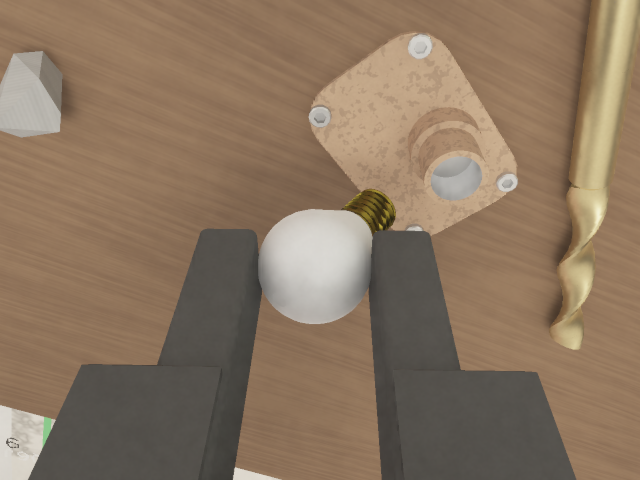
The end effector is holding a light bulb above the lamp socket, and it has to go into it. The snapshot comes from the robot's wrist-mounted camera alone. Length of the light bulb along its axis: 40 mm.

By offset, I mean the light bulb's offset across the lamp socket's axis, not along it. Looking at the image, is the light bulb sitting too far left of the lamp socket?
Yes
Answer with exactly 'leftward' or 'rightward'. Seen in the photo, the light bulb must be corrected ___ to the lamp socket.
rightward
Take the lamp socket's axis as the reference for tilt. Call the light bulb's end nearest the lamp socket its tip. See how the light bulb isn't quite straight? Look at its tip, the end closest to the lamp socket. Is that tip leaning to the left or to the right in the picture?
Right
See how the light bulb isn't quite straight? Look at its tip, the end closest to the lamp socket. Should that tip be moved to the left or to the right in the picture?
Left
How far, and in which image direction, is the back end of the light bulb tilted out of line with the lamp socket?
33.8° to the left
